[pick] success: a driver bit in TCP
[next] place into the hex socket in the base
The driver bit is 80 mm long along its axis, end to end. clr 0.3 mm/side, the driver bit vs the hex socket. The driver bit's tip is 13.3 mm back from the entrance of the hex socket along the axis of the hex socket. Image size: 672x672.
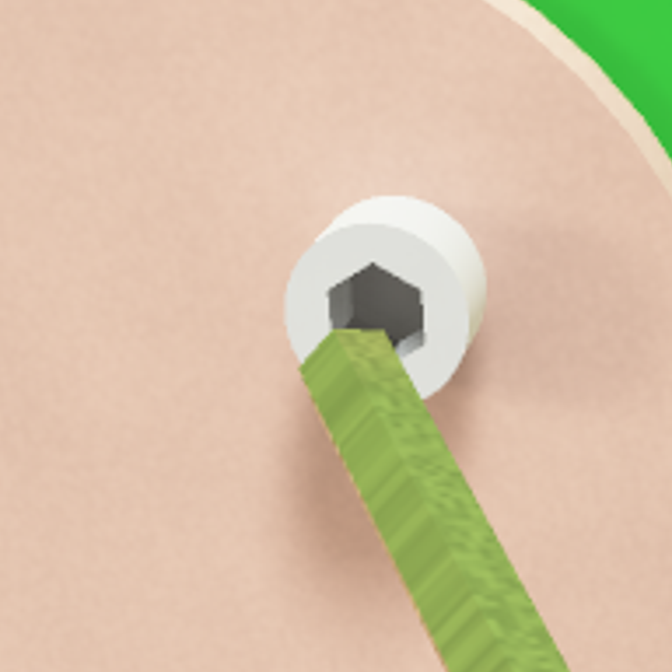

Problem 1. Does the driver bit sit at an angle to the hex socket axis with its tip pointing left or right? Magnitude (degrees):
25 degrees left
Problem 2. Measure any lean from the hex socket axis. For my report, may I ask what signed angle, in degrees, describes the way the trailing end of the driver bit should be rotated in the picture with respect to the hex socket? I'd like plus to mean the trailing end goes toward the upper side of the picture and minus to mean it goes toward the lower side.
+19°
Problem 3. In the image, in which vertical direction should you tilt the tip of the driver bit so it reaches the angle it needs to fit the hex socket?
Down
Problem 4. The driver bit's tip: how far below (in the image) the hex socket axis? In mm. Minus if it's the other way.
-0.3
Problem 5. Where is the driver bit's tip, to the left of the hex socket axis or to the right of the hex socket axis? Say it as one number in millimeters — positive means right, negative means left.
0.6
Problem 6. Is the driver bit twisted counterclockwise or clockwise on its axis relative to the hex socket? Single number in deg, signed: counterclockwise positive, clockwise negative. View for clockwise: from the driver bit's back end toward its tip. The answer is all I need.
15
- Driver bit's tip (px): [347, 366]
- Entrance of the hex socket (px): [376, 317]
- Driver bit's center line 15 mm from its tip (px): [423, 513]
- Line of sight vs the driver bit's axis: 37 degrees
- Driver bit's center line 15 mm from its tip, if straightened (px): [297, 437]
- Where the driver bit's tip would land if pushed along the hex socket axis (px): [385, 313]
